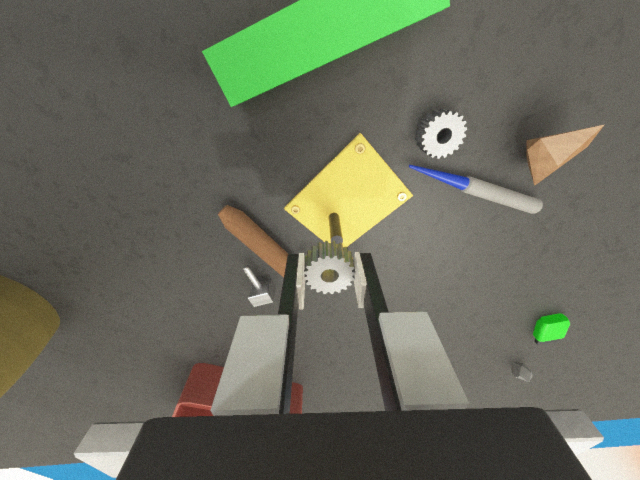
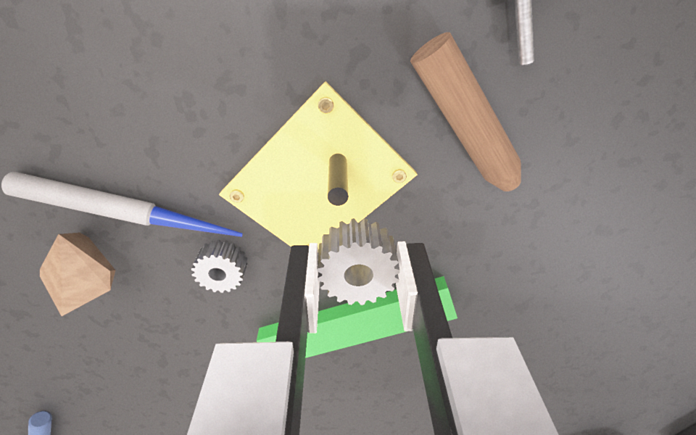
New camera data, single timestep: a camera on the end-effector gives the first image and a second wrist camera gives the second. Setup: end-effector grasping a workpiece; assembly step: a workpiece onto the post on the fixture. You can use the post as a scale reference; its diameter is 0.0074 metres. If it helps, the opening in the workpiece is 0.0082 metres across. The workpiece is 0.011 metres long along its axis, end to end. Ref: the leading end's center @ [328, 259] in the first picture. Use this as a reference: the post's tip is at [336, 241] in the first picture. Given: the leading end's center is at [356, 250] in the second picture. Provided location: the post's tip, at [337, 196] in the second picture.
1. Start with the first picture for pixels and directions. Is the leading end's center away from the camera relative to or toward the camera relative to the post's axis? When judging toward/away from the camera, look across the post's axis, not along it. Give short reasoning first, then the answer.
The first picture: leading end at [328, 259], post at [336, 241]
The second picture: leading end at [356, 250], post at [337, 196]
Let g be the gap along the axis, d the offset away from the first picture's camera, and s the offset to the right in the first picture
s ≈ -5.2 mm
In the first picture it looks 8.7 mm out along the axis: 0.58 g + 0.82 d + 0.03 s = 8.7
In the second picture it looks 16.0 mm out along the axis: 0.51 g - 0.85 d + 0.1 s = 16.0
Solving: g = 23.1 mm, d = -5.6 mm
Answer: Toward
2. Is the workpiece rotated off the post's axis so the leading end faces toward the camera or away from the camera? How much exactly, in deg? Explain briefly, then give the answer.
Leading end at [328, 259]
10 mm back along its center line: [329, 274]
If it were straight, that would be at [329, 274]
The difference has a component of 0.0 px away from the camera
At about 1.64 px/mm, that's 0.0 / 1.64 = 0.0 mm
Its tail end leans asin(0.0 / 10) = 0° that way
Answer: 0°
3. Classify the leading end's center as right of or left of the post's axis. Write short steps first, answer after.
Leading end at [328, 259], post at [336, 241]
Gap along the axis ≈ 23.1 mm
Pushed straight on, it lands at [327, 233]
Its miss has a component of 9.1 px left
Scale that way ≈ 1.75 px/mm
Offset = 9.1 / 1.75 = 5.2 mm
Answer: Left
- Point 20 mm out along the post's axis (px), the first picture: [339, 263]
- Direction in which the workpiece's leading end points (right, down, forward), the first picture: [-0.02, -0.56, 0.83]
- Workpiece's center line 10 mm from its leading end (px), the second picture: [358, 272]
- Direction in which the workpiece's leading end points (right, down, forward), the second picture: [-0.02, -0.56, 0.83]
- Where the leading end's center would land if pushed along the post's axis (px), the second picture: [354, 208]
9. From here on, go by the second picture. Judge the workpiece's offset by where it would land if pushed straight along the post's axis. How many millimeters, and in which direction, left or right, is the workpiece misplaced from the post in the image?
5.6 mm, right
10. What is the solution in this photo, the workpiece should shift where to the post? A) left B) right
A
